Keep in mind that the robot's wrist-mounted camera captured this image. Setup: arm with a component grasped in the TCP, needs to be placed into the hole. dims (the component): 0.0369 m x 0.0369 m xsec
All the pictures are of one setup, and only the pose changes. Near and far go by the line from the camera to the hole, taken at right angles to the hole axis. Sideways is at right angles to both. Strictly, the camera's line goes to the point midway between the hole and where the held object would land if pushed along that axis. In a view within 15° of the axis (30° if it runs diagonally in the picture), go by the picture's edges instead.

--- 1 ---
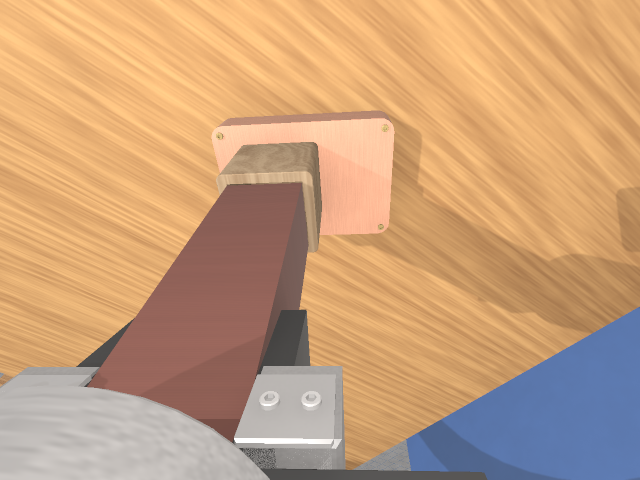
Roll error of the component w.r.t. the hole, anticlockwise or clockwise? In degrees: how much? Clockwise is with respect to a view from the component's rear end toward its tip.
0.0 degrees
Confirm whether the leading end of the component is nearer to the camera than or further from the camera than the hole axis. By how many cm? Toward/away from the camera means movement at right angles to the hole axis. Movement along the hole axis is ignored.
0.0 cm

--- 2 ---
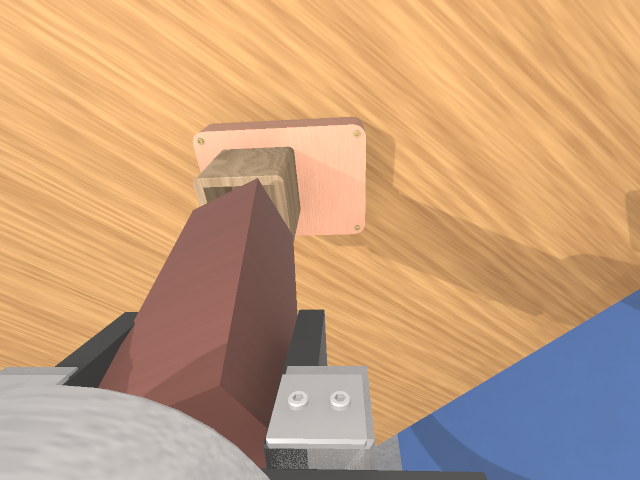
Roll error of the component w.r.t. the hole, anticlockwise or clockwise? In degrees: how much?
21.4 degrees anticlockwise
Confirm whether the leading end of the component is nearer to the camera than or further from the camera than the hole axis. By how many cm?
0.3 cm nearer

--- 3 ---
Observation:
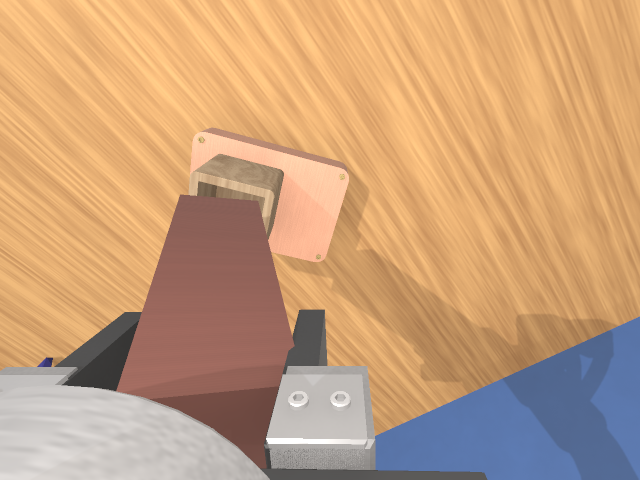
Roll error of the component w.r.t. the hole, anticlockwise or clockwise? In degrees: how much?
4.1 degrees anticlockwise
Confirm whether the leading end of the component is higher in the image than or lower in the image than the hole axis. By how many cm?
0.3 cm higher

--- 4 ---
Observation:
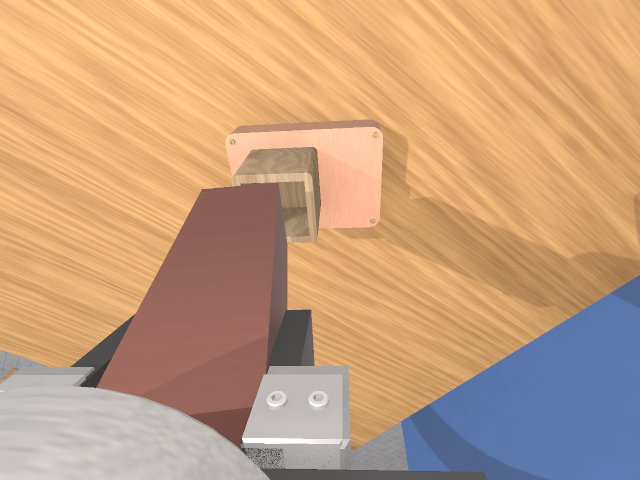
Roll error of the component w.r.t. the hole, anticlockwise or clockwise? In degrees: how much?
0.0 degrees
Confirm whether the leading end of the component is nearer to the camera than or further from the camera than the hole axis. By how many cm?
0.6 cm nearer
